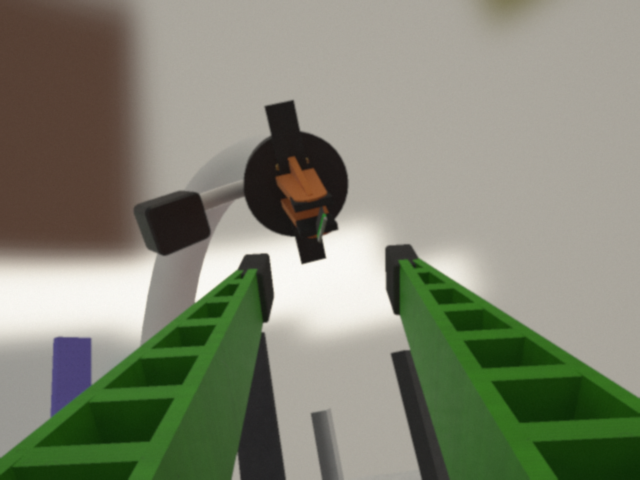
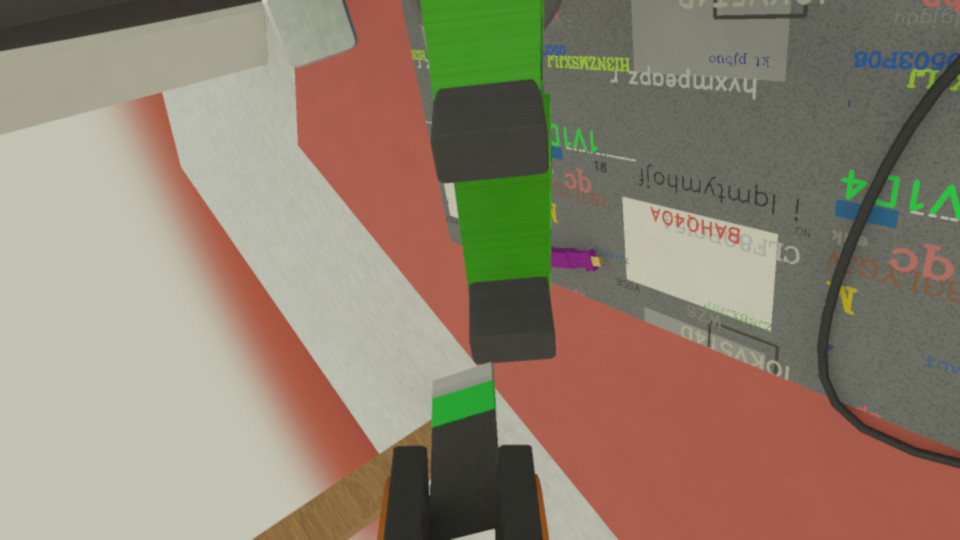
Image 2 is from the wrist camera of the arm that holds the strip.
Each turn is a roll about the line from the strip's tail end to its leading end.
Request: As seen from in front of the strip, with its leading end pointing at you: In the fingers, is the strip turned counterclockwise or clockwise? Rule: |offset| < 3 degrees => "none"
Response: clockwise
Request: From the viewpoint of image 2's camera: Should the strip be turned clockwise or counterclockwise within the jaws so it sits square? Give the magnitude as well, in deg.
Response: clockwise, 25 degrees
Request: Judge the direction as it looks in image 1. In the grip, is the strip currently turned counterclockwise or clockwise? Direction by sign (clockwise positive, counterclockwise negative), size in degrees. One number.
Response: 25
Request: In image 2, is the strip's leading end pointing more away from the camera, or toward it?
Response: away
